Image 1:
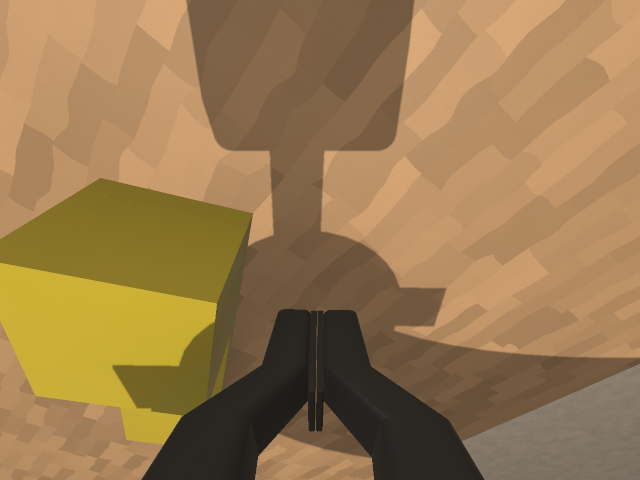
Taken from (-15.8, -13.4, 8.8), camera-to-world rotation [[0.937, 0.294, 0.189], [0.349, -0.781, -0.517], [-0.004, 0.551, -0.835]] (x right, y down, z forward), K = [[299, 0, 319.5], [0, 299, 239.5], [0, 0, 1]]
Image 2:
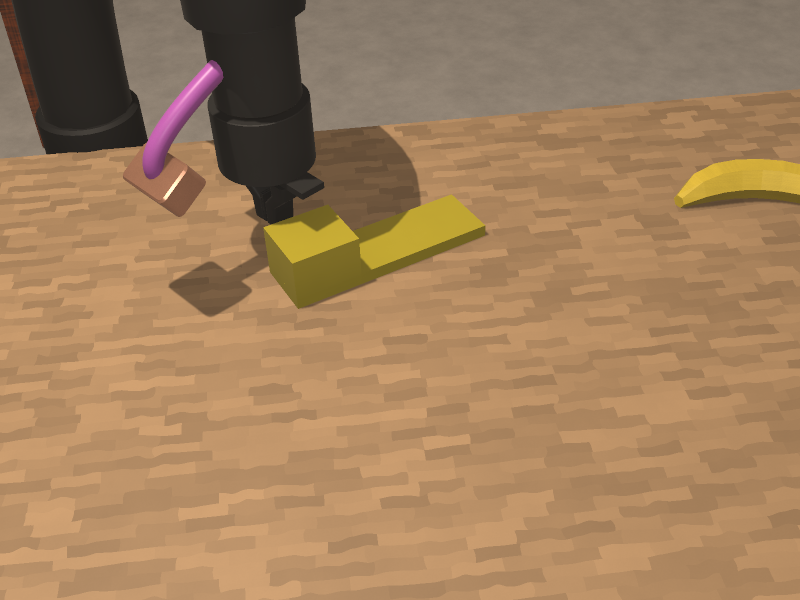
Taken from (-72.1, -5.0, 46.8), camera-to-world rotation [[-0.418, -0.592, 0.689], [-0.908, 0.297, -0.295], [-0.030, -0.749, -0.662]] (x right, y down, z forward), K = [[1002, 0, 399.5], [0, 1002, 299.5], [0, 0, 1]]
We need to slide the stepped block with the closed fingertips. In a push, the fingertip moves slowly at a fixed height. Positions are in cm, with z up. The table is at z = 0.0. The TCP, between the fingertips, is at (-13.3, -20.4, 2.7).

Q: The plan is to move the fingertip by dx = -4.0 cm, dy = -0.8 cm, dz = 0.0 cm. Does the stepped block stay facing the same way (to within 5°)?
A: No.

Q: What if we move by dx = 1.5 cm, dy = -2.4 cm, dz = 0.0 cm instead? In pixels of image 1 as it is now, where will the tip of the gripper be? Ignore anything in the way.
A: (334, 383)
